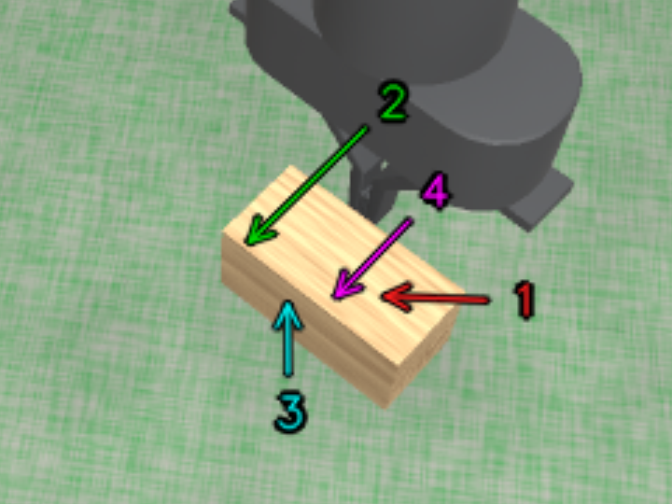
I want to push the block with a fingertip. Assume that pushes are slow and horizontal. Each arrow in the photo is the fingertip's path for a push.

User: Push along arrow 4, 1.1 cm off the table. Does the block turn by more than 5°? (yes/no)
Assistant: no
